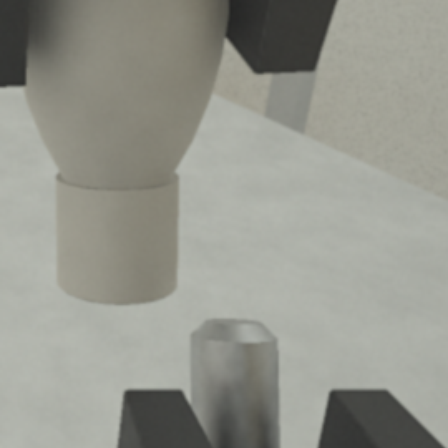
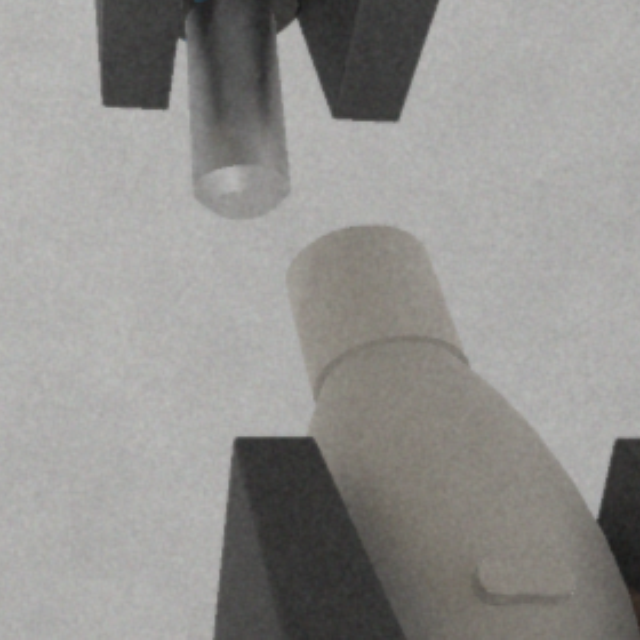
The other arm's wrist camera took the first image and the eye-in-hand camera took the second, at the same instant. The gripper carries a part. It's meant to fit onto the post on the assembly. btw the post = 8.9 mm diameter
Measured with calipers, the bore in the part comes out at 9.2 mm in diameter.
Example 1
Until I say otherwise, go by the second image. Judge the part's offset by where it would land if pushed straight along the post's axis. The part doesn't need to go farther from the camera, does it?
No, it doesn't.
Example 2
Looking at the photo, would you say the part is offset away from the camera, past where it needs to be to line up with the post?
Yes
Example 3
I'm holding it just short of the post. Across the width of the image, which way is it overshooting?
To the right.
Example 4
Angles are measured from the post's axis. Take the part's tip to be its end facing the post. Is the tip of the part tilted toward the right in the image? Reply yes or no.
no
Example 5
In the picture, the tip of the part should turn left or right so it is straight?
right
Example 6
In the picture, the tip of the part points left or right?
left
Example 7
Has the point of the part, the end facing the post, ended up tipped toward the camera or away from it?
Away from it
